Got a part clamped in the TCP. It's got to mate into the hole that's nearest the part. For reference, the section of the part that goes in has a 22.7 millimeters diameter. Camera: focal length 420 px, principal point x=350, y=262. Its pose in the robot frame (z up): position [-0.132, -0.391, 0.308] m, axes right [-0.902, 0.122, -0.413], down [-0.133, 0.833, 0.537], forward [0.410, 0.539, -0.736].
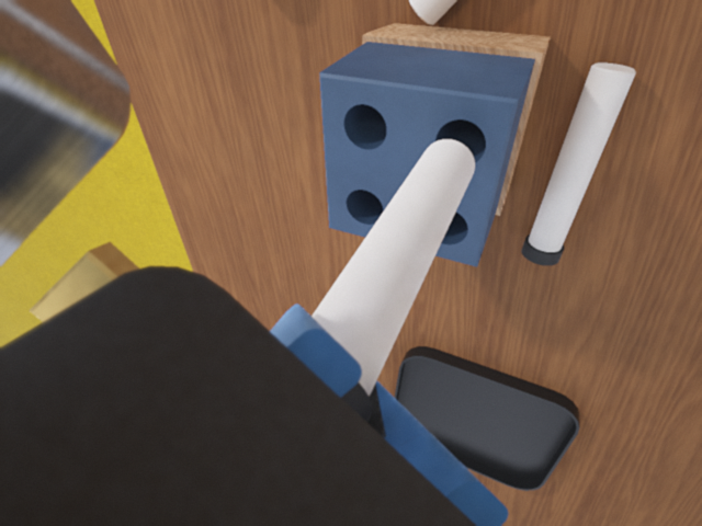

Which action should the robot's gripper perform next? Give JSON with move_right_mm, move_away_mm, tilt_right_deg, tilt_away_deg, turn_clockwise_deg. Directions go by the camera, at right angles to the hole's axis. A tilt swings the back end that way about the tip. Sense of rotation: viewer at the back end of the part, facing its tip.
{"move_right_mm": 0.1, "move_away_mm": -0.2, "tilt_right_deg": 0, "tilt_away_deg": 0, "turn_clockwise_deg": 0}
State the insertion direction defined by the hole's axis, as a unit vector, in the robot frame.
[-0.01, -0.09, -1.00]
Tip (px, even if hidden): x=448, y=163
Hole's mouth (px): x=460, y=144
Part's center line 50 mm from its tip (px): x=412, y=227
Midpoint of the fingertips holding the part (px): x=336, y=352
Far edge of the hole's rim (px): x=448, y=164
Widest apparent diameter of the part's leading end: 47 px
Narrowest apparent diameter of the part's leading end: 43 px
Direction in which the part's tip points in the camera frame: [0.41, -0.61, 0.68]
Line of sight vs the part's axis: 29°
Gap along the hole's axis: 19.7 mm
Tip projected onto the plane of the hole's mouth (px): x=459, y=144
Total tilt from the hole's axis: 0°
